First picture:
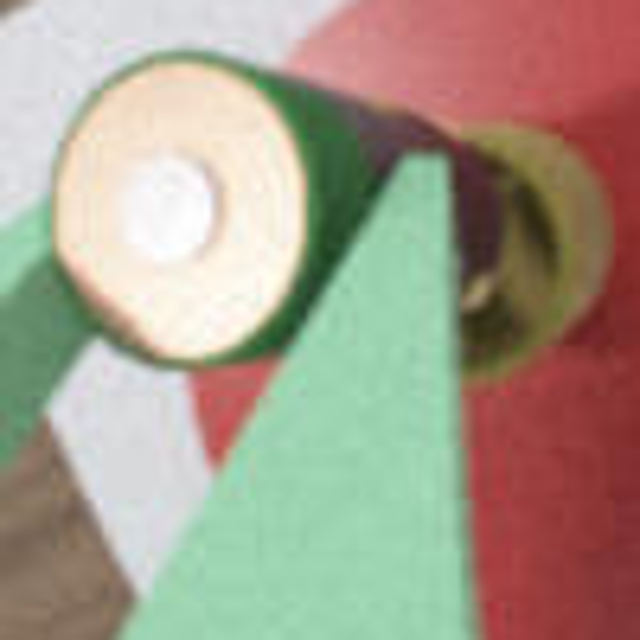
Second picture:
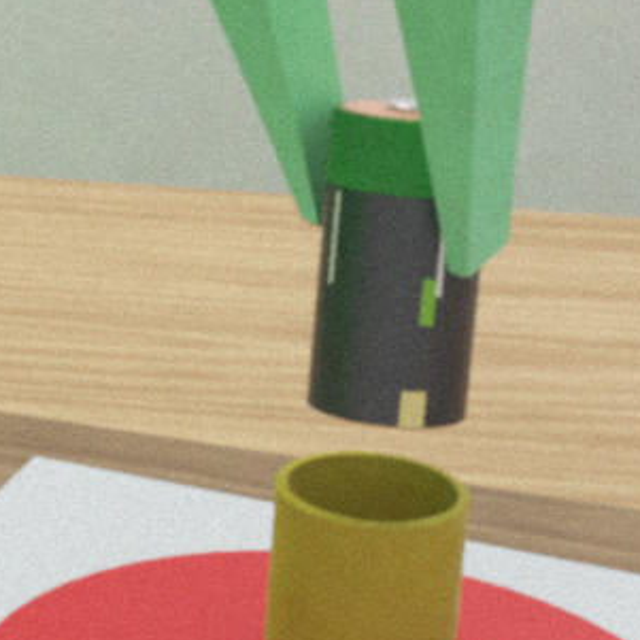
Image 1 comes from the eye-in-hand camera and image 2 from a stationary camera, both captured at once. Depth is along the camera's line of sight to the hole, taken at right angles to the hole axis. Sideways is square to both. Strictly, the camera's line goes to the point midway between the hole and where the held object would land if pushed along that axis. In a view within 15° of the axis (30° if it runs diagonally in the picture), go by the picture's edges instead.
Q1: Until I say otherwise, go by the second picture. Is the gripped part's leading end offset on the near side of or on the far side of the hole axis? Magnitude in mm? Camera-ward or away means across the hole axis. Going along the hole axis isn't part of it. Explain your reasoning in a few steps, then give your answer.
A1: The second picture: tip at (385, 410), hole at (372, 486)
The first picture: tip at (397, 226), hole at (446, 260)
Let g be the gap along the axis, d the offset away from the second picture's camera, and s the offset to the right in the second picture
s ≈ 1.1 mm
In the second picture it looks 12.8 mm out along the axis: 0.92 g + 0.39 d = 12.8
In the first picture it looks -5.8 mm across the axis (down is positive): -0.97 d - 0.22 s = -5.8
Solving: g = 11.5 mm, d = 5.7 mm
Answer: 5.7 mm to the far side

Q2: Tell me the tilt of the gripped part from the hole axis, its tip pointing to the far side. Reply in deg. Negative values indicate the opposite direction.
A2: -8

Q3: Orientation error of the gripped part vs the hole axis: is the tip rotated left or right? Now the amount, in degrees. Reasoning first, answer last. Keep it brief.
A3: Tip at (385, 410)
50 mm back along its center line: (414, 110)
If it were straight, that would be at (411, 119)
The difference has a component of 2.2 px right
At about 6.4 px/mm, that's 2.2 / 6.4 = 0.3 mm
Its tail end leans asin(0.3 / 50) = 0° that way
Answer: 0 degrees
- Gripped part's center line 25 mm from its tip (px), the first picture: (303, 219)
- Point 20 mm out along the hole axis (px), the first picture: (399, 282)
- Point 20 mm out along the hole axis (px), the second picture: (382, 373)
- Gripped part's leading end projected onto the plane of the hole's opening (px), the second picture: (379, 474)
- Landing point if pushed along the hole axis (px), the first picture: (424, 217)

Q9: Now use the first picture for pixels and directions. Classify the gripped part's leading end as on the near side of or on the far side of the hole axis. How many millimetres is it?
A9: 0.6 mm to the far side
